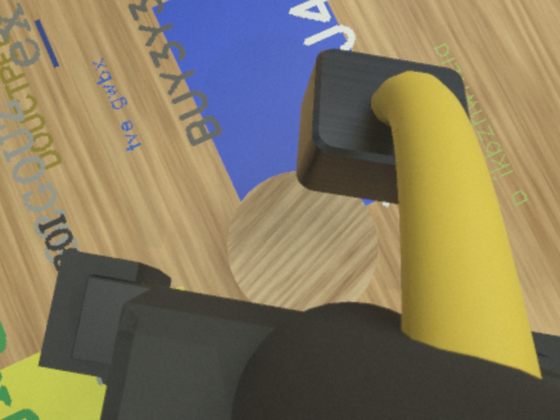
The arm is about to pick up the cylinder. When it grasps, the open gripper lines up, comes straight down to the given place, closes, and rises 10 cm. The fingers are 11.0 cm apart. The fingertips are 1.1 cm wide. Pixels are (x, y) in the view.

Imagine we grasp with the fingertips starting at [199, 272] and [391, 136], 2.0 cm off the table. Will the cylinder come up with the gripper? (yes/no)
yes
